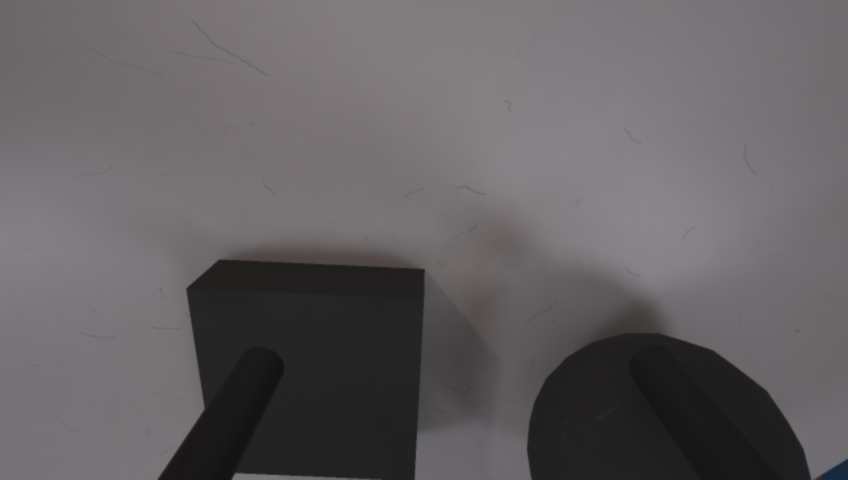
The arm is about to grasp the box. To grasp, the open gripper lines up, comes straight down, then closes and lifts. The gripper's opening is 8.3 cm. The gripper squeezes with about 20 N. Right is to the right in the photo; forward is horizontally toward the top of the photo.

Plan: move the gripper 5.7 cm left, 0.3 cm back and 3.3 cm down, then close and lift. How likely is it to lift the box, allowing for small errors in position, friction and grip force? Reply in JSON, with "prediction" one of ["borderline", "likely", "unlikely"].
{"prediction": "unlikely"}

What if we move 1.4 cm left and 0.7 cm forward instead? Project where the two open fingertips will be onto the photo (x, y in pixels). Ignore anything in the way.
(224, 336) and (569, 334)

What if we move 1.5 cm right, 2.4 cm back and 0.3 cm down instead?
(355, 428) and (663, 428)

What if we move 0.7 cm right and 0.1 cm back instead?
(314, 364) and (653, 362)
